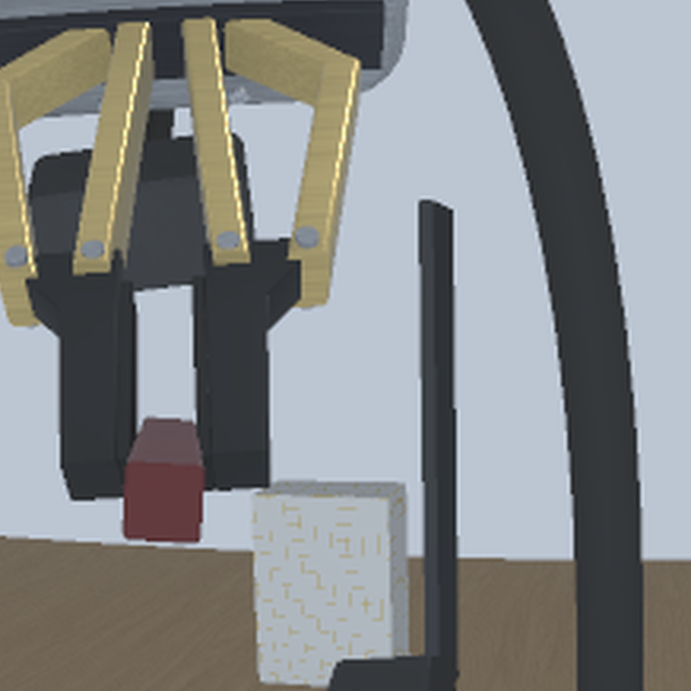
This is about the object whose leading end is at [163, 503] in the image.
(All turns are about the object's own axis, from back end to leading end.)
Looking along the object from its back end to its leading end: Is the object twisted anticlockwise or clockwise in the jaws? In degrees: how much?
Anticlockwise, 8°
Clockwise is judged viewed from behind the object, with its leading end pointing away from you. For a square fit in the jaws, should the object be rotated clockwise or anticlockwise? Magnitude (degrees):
Clockwise, 8°
